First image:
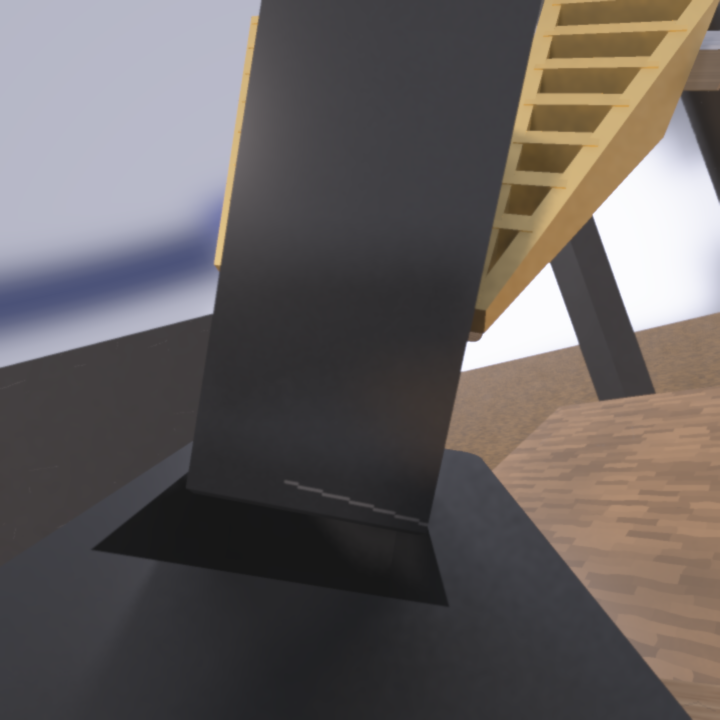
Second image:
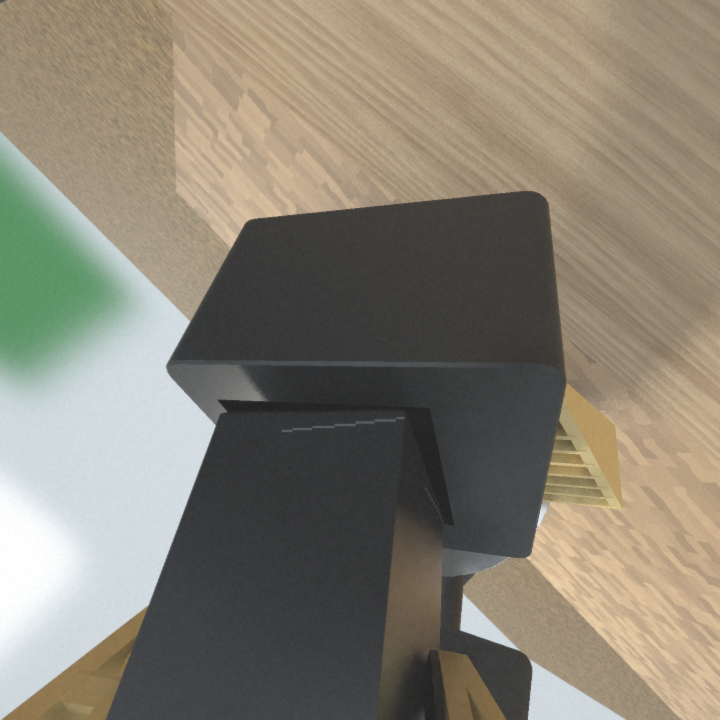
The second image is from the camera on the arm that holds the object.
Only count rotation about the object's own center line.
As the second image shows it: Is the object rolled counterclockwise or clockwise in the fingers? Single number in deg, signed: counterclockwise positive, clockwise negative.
21
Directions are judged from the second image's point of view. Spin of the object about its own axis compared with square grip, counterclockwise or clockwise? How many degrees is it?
Counterclockwise, 21°
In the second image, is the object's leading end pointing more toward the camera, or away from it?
Away
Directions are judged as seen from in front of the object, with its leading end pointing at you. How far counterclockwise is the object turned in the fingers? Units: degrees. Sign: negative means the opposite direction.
-21
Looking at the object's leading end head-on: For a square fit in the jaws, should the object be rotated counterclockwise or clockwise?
Counterclockwise
